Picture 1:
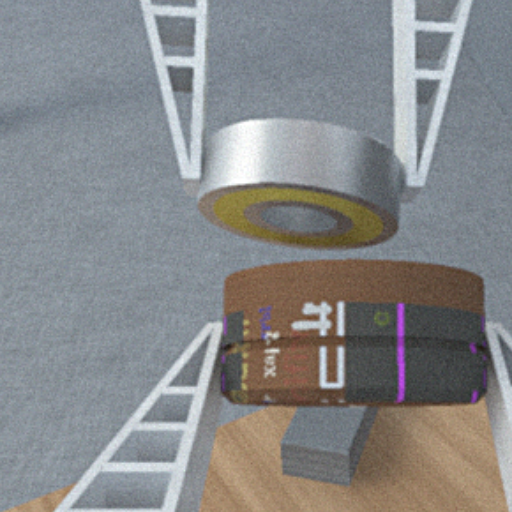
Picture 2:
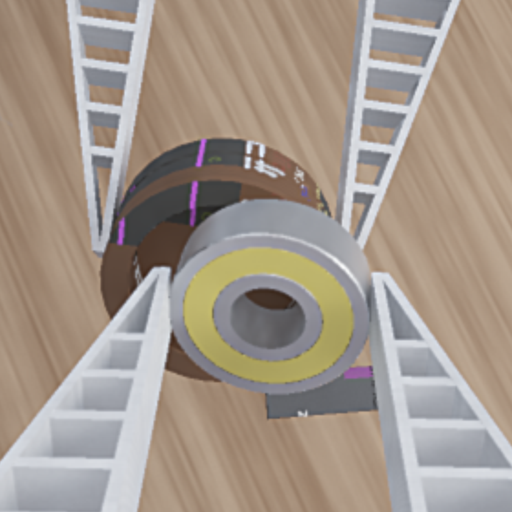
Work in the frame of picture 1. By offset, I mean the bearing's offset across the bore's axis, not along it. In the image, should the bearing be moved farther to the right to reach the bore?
Yes

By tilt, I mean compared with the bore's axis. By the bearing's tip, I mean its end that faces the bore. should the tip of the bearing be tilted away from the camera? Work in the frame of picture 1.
yes

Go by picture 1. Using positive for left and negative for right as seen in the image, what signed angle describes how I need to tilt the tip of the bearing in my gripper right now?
-5°

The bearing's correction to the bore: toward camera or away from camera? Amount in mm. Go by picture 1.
Away from camera, 10.0 mm.

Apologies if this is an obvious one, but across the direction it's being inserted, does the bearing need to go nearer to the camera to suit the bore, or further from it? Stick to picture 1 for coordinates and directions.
further

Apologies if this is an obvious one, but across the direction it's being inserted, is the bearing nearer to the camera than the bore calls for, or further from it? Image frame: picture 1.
nearer
